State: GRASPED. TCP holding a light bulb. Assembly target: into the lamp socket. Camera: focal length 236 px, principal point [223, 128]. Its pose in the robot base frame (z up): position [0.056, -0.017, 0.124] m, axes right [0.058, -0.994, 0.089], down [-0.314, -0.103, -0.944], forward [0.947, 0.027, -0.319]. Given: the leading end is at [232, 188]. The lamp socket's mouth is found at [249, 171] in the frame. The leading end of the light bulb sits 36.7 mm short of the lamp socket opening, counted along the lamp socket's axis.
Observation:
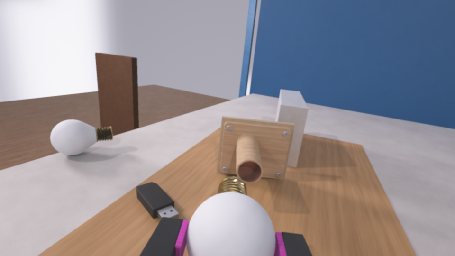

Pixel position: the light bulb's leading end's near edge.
[232, 176]
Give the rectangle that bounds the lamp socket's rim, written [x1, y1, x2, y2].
[237, 161, 261, 182]
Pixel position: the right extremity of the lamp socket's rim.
[261, 171]
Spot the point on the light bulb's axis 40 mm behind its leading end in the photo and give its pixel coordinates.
[230, 238]
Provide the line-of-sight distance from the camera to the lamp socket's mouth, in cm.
18.2 cm
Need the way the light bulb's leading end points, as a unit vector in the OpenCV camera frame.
[0.06, -0.31, 0.95]
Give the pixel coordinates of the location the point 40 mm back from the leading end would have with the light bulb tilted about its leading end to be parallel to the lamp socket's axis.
[230, 238]
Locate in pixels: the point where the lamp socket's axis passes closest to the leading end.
[252, 201]
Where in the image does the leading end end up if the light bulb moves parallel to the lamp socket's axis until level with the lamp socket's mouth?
[233, 160]
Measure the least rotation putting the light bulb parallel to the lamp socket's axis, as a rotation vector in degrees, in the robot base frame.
[0, 0, 0]
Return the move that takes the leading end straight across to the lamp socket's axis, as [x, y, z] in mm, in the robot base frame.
[0.0, -13.0, -7.7]
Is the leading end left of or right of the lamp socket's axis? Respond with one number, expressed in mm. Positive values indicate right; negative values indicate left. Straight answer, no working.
-11.7
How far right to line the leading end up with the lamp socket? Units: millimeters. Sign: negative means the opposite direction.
+11.7
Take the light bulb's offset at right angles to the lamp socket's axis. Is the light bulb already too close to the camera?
Yes
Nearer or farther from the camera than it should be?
nearer
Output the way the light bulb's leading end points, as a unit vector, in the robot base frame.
[1.00, 0.00, 0.00]
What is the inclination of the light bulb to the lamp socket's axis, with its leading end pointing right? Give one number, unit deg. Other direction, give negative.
0.0
